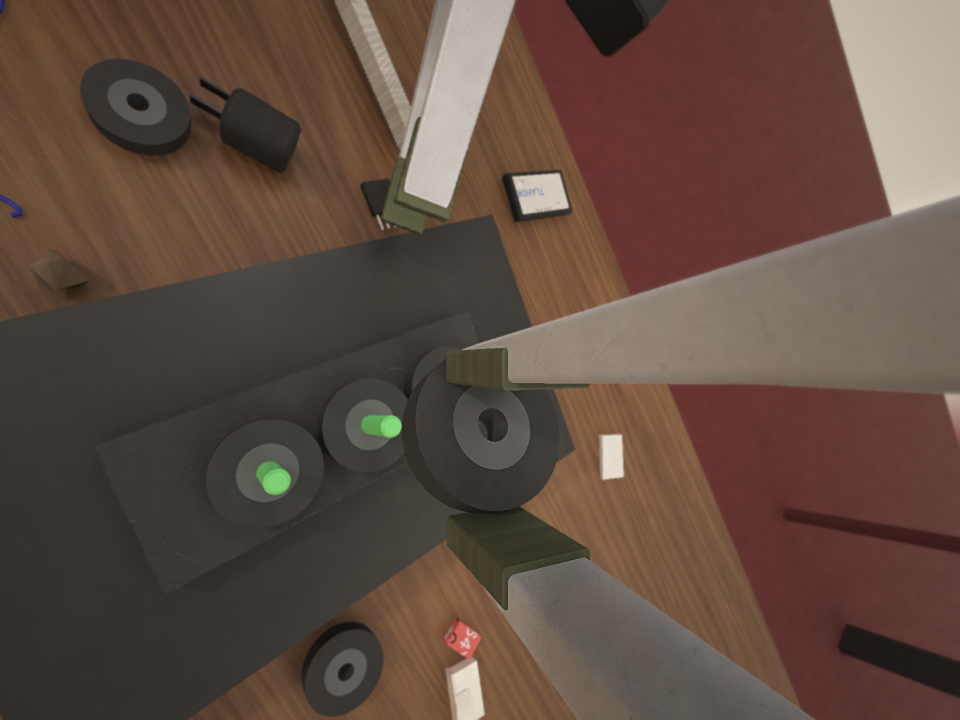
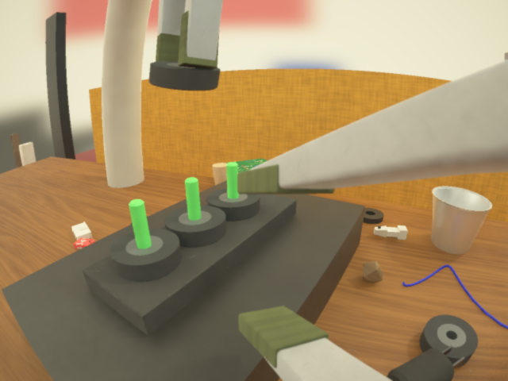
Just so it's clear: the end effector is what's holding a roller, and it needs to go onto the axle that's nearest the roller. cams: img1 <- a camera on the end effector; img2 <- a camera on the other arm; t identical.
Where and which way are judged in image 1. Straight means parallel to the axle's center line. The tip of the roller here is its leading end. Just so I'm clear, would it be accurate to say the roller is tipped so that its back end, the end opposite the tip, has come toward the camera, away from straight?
Yes

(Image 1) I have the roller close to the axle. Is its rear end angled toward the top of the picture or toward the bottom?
Top

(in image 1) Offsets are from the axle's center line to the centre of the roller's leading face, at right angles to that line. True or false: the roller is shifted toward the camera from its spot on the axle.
False

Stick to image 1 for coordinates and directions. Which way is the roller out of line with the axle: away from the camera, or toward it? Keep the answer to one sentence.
It is out of line away from the camera.
